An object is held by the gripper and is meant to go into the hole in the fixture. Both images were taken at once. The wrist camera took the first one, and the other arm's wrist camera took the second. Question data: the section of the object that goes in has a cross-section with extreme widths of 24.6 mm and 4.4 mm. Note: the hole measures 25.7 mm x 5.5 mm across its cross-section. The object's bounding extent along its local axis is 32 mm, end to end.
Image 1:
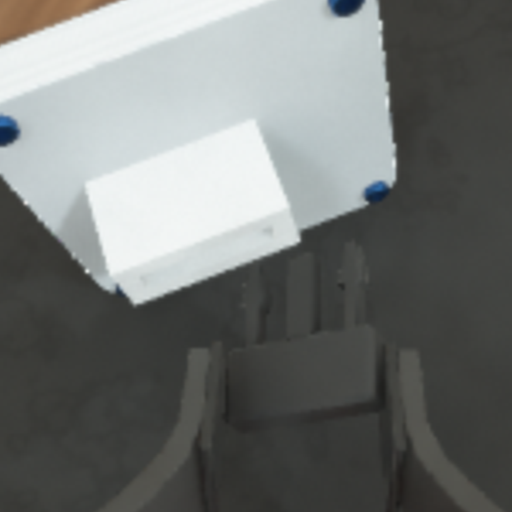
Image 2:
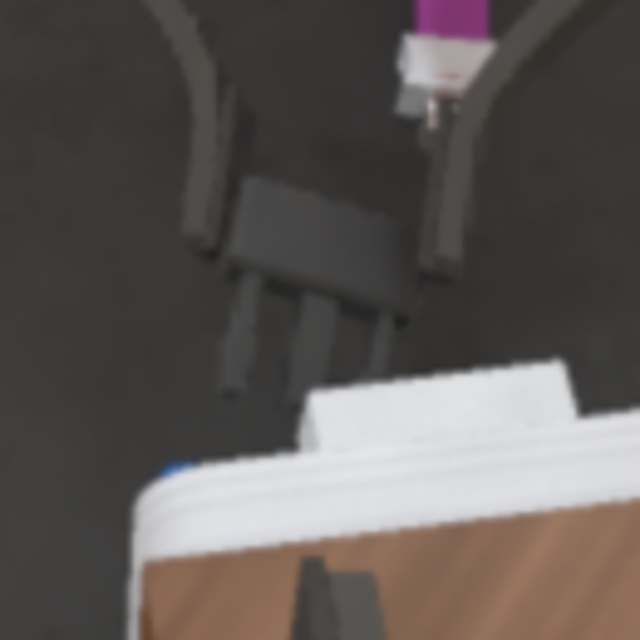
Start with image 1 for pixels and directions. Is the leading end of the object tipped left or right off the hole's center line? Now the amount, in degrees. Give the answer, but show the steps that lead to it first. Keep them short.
Leading end at [304, 258]
30 mm back along its center line: [303, 409]
If it were straight, that would be at [360, 401]
The difference has a component of 56.7 px left
At about 5.81 px/mm, that's 56.7 / 5.81 = 9.8 mm
Its back end leans asin(9.8 / 30) = 19° that way, so its leading end points right
So: 19° right
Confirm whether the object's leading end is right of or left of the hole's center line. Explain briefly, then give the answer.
Leading end at [304, 258], hole at [209, 257]
Gap along the axis ≈ 3.7 mm
Pushed straight in, it lands at [298, 242]
Its miss has a component of 89.0 px right
Scale that way ≈ 5.4 px/mm
Offset = 89.0 / 5.4 = 16.5 mm
So: right
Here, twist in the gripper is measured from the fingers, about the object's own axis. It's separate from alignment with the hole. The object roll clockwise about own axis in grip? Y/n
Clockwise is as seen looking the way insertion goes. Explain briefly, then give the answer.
Across its leading end, its midline runs from [252, 270] to [359, 246]
Square in the fingers, that would run from [245, 258] to [363, 259]
So it's rolled about 25° counterclockwise
So: no
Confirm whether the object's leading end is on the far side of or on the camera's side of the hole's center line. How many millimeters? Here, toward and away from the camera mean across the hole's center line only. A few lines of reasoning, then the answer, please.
Image 1: leading end at [304, 258], hole at [209, 257]
Image 2: leading end at [297, 413], hole at [427, 400]
Let g be the gap along the axis, d the offset away from image 1's camera, and s the offset to the right in image 1
s ≈ 16.5 mm
In image 1 it looks 5.7 mm out along the axis: 0.87 g + 0.5 d - 0.03 s = 5.7
In image 2 it looks 2.3 mm out along the axis: 0.91 g - 0.41 d + 0.09 s = 2.3
Solving: g = 3.6 mm, d = 6.1 mm
So: 6.1 mm to the far side
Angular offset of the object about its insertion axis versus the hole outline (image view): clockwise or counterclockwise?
counterclockwise
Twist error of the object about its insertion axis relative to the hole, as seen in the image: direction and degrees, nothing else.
counterclockwise 15°
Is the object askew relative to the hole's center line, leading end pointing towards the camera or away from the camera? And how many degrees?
4° away
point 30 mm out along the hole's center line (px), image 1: [259, 405]
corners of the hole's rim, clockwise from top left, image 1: [138, 276], [272, 225], [278, 239], [148, 289]
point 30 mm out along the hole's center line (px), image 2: [382, 209]
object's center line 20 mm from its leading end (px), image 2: [319, 282]
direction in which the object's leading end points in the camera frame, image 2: [-0.19, 0.92, -0.33]
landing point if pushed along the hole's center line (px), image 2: [302, 437]
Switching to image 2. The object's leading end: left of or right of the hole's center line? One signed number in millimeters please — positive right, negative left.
-17.3
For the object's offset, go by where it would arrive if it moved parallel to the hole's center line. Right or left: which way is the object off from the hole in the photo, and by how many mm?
Left, 17.3 mm
